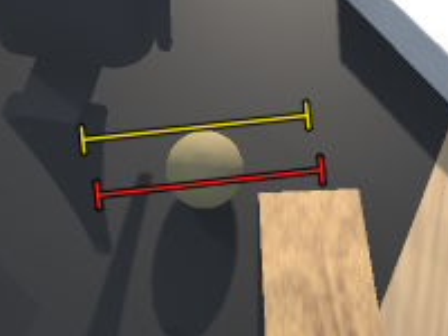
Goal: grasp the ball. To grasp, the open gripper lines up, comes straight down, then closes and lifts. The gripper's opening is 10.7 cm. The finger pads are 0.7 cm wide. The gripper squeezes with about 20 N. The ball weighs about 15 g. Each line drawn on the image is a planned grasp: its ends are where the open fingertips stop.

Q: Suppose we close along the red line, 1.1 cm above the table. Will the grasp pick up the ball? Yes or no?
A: Yes
